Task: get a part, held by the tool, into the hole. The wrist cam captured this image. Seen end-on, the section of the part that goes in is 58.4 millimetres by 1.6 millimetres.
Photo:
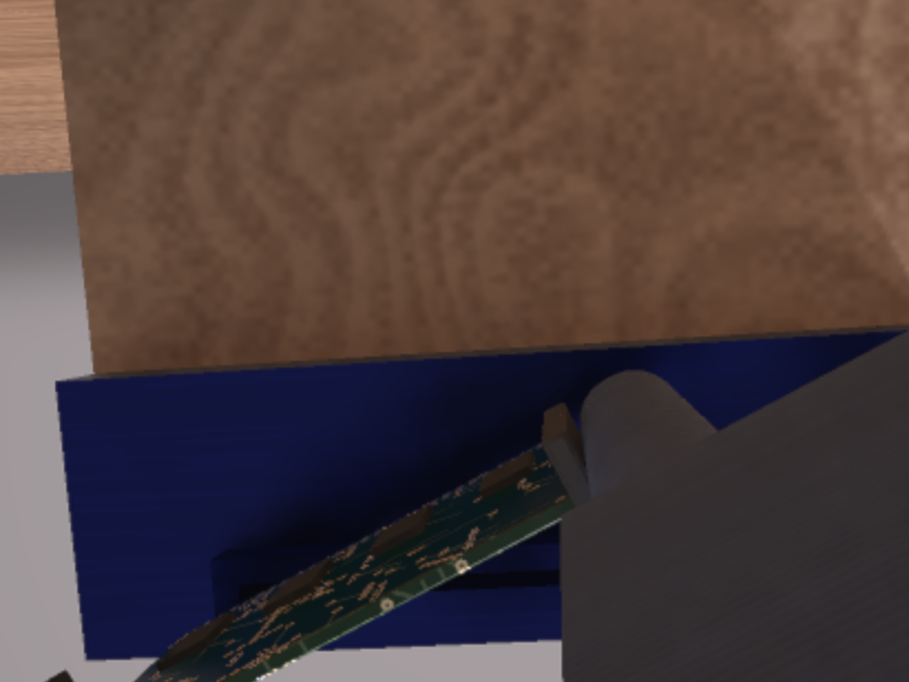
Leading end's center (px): (375, 538)
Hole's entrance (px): (454, 582)
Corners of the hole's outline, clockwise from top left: (240, 584), (672, 563), (673, 580), (241, 600)
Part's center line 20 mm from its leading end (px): (348, 576)
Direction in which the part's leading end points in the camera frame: [0.01, -0.11, 0.99]
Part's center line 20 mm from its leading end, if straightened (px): (340, 577)
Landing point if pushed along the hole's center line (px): (379, 534)
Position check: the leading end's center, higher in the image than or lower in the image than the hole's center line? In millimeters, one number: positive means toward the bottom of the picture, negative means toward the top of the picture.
-6.4
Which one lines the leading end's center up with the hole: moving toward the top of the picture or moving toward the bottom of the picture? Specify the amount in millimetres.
6.4 mm down
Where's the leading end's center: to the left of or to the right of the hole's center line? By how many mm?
10.0 mm left
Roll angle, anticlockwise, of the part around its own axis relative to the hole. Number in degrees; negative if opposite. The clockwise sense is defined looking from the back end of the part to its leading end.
25
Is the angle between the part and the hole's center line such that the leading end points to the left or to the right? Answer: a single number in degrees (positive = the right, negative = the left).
-3
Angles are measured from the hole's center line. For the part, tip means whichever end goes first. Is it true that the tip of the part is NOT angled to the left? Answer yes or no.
no
